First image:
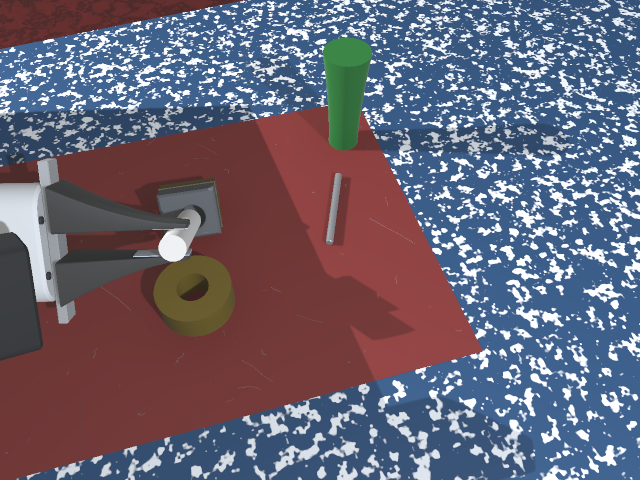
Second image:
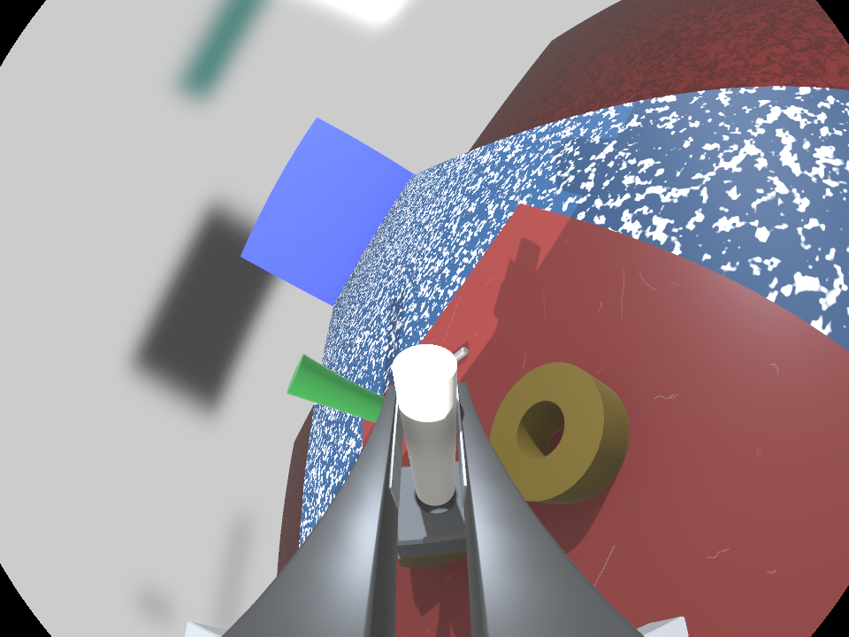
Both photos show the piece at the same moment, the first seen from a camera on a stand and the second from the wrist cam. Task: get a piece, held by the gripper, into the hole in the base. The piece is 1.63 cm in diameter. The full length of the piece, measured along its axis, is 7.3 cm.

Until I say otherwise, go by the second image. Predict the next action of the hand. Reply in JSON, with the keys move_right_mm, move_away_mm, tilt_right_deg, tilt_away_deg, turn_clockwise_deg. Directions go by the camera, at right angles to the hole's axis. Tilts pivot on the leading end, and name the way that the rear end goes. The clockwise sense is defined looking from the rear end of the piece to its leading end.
{"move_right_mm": 0.4, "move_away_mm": 1.6, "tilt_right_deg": 2, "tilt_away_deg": 4, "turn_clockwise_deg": 0}
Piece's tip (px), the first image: (189, 220)
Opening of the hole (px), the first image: (192, 217)
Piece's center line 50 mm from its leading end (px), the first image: (178, 238)
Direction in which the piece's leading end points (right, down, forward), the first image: [-0.08, -0.25, 0.96]
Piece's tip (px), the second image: (435, 488)
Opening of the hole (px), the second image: (436, 495)
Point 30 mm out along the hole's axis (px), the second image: (436, 459)
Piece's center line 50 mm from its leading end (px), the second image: (429, 419)
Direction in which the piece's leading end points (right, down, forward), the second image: [0.05, 0.83, 0.55]
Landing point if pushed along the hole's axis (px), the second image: (435, 498)
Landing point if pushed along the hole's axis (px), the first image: (190, 217)

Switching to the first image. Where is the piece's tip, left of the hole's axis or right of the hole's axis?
Left

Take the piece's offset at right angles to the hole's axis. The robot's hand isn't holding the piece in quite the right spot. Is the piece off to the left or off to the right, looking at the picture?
It's off to the left.
